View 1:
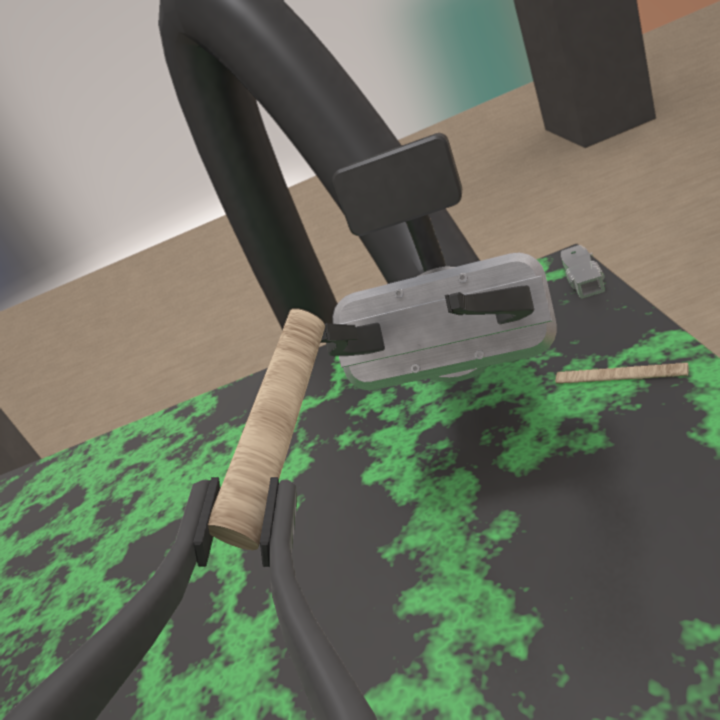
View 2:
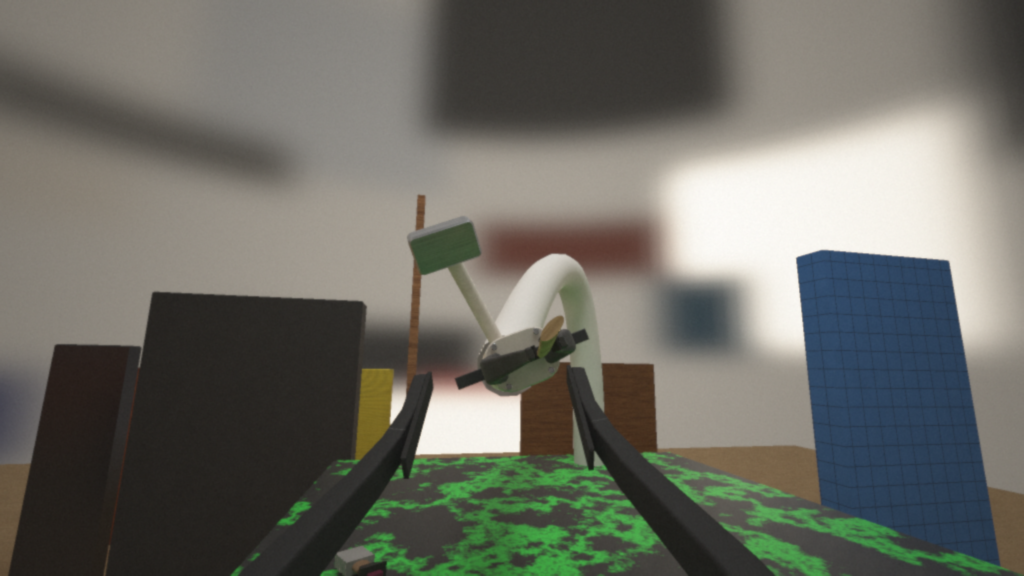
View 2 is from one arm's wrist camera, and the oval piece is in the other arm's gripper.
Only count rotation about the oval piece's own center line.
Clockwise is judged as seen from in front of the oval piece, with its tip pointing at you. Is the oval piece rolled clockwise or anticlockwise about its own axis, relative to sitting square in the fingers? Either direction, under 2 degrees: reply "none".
Anticlockwise
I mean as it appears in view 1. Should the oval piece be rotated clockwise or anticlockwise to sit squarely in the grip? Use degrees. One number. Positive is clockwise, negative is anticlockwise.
-27
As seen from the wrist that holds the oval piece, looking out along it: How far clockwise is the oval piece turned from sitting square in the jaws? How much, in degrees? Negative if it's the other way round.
27
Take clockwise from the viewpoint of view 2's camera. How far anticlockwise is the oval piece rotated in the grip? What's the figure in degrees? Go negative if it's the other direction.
27
